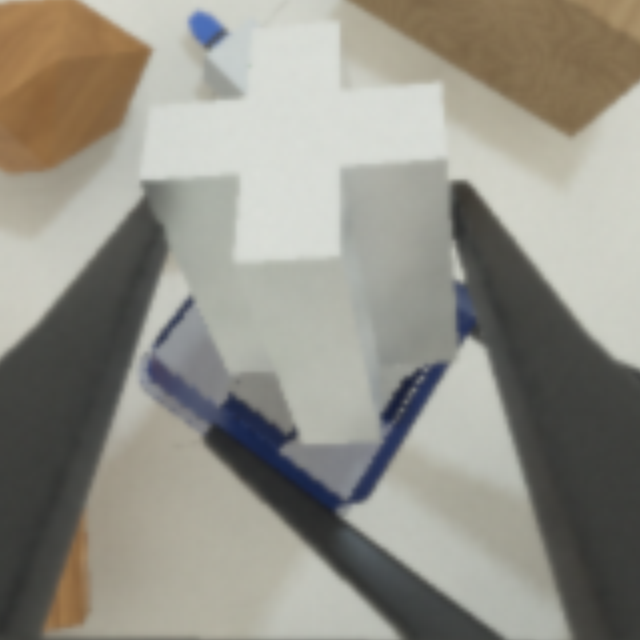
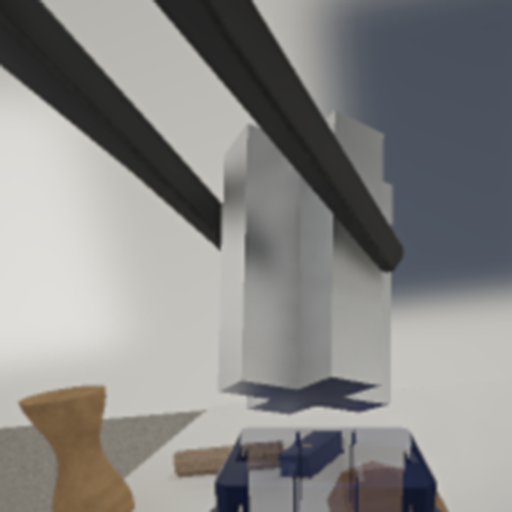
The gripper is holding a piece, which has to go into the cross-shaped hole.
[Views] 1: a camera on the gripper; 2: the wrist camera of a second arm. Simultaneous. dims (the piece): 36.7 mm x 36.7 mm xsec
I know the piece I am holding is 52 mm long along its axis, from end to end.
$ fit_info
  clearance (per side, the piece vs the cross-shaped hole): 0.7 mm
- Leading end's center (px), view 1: (342, 334)
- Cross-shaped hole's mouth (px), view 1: (325, 325)
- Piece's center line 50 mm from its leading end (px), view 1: (294, 140)
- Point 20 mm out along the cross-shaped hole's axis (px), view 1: (353, 294)
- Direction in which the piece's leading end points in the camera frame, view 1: [0.14, 0.61, 0.78]
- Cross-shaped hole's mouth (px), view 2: (325, 451)
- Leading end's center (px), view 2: (307, 398)
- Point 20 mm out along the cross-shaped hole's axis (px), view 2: (325, 363)
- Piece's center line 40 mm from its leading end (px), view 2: (310, 221)
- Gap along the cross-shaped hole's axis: 12.8 mm
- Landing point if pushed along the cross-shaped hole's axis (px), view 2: (308, 454)
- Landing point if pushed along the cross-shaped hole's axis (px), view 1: (324, 351)
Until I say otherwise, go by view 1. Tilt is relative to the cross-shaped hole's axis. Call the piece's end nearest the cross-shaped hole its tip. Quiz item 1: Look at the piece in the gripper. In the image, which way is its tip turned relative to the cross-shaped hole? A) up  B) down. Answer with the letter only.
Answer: B
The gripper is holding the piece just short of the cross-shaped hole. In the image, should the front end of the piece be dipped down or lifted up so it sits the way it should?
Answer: up
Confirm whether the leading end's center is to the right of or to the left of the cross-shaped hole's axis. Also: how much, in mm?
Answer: Left, 0.2 mm
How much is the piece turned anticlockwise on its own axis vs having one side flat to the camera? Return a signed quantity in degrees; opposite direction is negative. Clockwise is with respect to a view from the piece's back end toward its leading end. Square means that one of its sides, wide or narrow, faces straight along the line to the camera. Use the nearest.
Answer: -12
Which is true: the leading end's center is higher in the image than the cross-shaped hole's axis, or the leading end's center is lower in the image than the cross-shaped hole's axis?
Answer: Lower
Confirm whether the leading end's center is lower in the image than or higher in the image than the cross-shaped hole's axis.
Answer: Lower
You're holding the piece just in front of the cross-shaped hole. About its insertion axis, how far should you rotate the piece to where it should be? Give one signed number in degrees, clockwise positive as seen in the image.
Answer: +33°
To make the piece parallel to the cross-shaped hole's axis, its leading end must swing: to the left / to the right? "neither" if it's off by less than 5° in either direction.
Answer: Left
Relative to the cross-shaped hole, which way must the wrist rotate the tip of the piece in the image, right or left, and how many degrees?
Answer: Left, 20 degrees
